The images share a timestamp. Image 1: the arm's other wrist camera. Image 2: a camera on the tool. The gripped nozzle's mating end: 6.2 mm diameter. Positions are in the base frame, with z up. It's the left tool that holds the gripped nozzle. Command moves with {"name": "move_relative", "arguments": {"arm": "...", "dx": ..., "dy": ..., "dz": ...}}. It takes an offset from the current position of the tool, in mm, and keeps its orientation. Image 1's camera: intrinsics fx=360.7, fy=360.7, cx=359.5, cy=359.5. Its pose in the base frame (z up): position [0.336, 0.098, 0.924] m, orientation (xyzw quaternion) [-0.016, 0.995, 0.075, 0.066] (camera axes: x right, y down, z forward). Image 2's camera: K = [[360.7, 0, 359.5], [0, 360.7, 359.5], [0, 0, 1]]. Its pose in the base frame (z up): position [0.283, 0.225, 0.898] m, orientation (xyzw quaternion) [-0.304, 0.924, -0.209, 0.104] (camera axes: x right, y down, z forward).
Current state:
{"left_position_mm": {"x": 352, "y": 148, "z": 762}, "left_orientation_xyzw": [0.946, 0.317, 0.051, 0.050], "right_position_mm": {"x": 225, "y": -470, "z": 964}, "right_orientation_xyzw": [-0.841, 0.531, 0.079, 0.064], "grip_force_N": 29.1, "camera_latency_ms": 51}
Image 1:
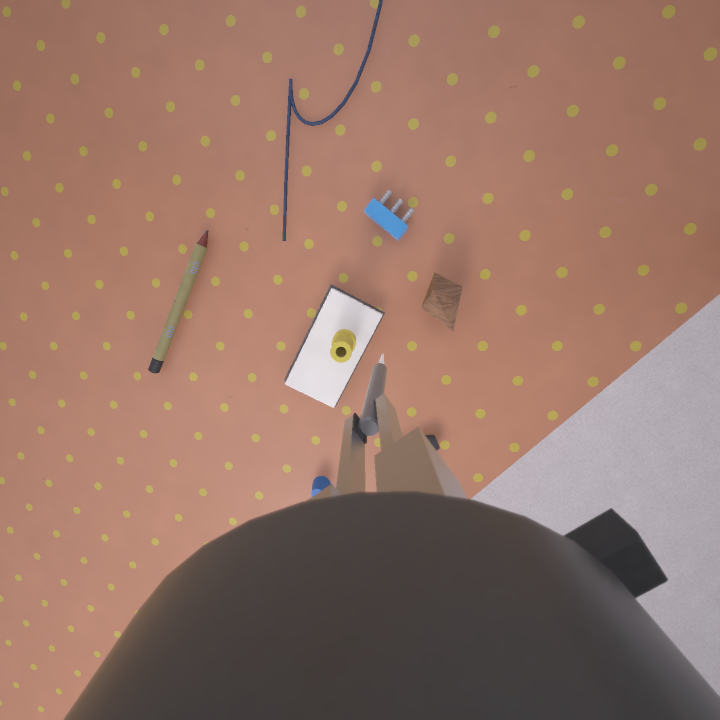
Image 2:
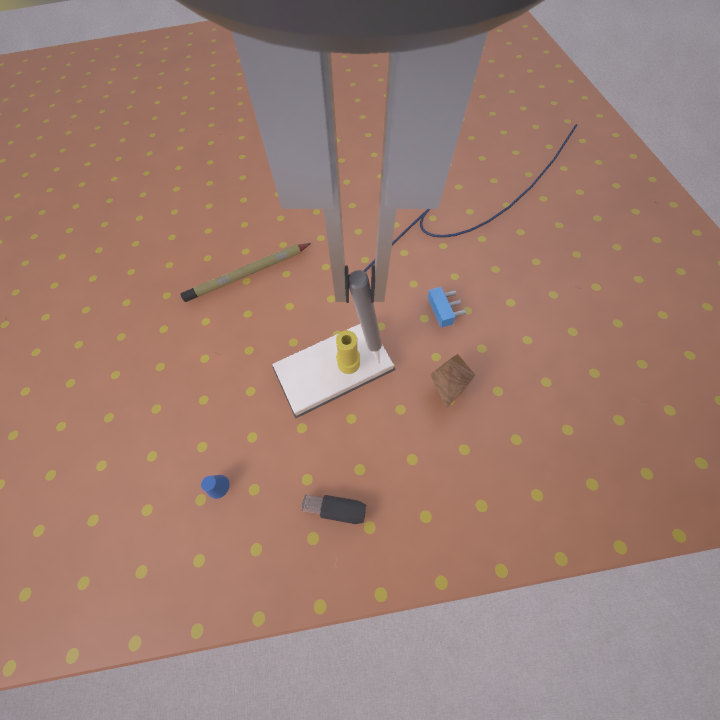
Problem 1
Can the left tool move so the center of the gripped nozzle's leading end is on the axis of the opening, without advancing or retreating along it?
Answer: {"name": "move_relative", "arguments": {"arm": "left", "dx": 30, "dy": -1, "dz": 4}}
